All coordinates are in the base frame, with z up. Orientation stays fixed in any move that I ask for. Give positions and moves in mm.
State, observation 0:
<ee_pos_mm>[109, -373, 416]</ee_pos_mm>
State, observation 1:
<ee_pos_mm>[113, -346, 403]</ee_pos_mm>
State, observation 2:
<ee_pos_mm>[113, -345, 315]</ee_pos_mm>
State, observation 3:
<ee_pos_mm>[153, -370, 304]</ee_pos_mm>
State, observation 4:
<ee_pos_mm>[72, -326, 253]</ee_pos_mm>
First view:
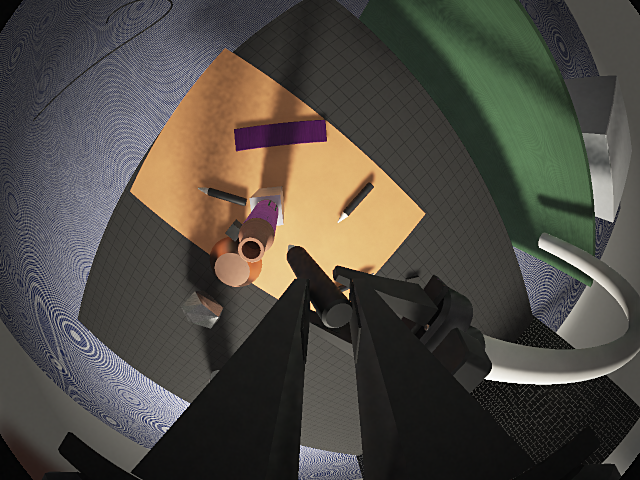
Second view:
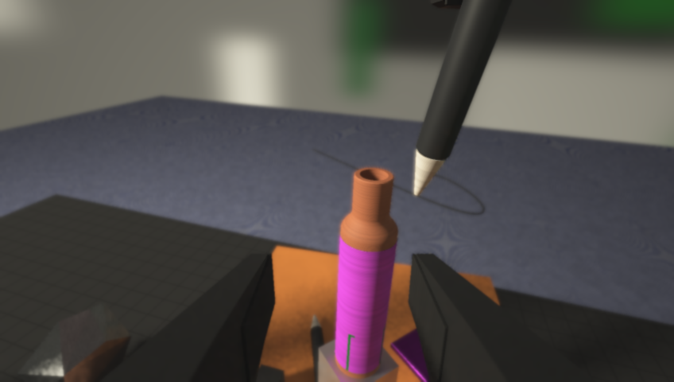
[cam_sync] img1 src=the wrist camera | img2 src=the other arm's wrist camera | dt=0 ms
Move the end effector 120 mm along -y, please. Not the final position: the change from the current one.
[0, -120, 0]
